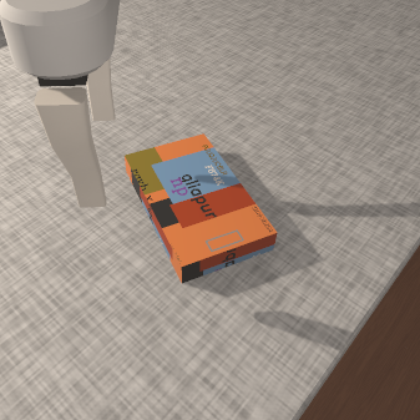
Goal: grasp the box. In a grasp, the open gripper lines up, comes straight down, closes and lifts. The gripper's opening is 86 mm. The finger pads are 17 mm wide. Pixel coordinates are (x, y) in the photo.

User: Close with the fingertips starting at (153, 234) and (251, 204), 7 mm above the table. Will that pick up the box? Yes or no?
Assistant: Yes
